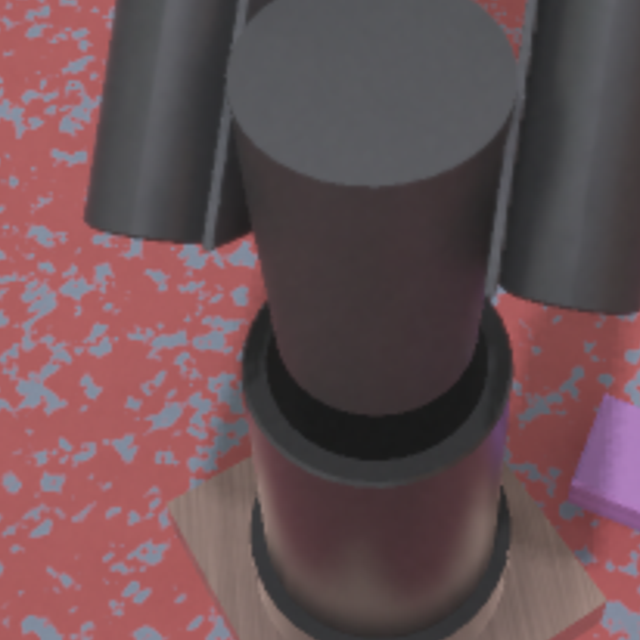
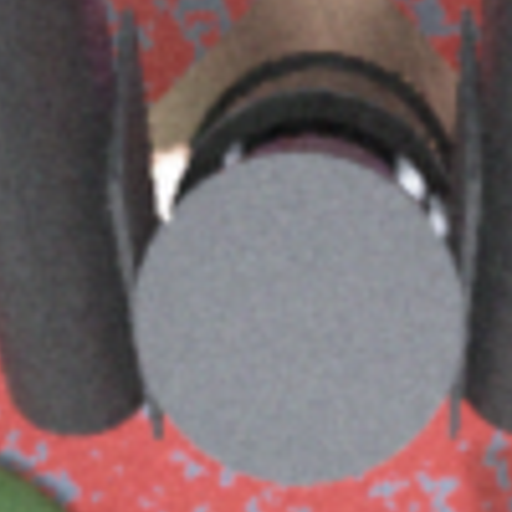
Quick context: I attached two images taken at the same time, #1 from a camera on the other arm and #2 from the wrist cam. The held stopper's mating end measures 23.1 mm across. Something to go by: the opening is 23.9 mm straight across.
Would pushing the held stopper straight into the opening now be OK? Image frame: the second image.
Yes. It's lined up and straight, so push it straight in.
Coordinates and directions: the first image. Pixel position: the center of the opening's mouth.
(377, 357)
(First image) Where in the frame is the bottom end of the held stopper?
(376, 324)
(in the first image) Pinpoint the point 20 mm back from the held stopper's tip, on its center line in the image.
(374, 208)
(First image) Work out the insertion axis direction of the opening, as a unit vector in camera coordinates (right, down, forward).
[0.00, 0.69, 0.72]
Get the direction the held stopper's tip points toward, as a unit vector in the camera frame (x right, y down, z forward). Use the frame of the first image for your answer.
[0.00, 0.69, 0.72]
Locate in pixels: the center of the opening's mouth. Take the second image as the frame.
(313, 246)
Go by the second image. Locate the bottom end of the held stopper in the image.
(311, 253)
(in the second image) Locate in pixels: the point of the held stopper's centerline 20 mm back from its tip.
(306, 285)
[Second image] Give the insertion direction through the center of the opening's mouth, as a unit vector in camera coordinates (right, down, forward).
[0.00, -0.37, 0.93]
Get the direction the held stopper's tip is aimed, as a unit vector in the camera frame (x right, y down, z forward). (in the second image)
[0.00, -0.37, 0.93]
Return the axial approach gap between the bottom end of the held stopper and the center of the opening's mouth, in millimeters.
6.3 mm
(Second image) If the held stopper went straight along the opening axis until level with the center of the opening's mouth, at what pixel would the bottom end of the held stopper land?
(313, 244)
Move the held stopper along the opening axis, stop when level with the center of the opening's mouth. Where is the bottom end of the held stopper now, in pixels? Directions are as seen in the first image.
(377, 356)
